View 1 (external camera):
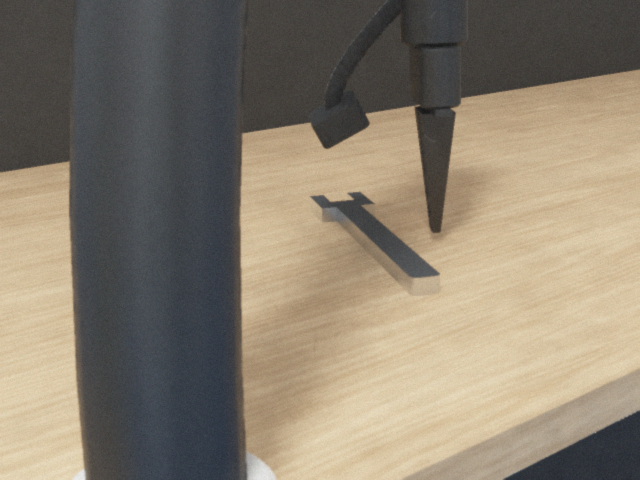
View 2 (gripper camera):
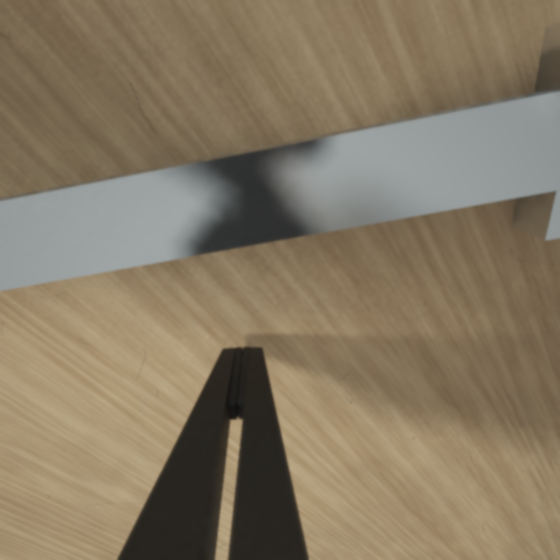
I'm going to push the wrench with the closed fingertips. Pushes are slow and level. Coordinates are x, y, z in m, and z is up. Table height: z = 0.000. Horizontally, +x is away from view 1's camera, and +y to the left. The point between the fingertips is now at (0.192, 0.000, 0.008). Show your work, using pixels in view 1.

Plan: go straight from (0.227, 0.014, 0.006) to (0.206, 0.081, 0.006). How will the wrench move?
Center of mass: (369, 232)
Path: (413, 223) to (335, 232)
Looking along the push, its line passes 0.014 m right of the center of mass.
Pushing on the right turns it counterclockwise.
Answer: It slides, and turns counterclockwise by about 15° (seen from above).
